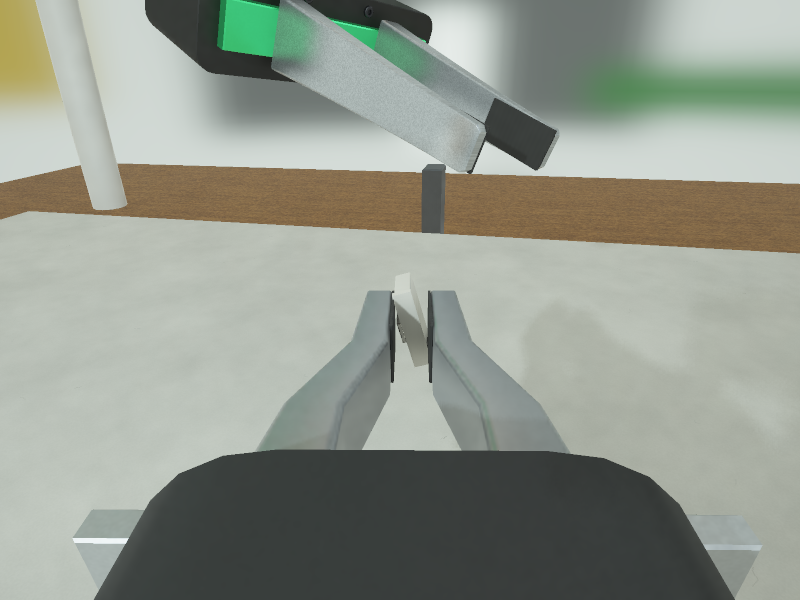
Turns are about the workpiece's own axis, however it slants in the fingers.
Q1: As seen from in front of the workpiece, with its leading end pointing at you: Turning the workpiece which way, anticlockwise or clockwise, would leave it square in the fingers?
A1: Anticlockwise
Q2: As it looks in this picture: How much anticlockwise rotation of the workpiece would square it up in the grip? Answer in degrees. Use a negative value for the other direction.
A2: -15
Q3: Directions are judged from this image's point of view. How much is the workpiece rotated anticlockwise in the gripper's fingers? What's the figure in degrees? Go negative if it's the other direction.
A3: +15
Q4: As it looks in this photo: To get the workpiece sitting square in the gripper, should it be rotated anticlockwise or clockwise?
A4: Clockwise
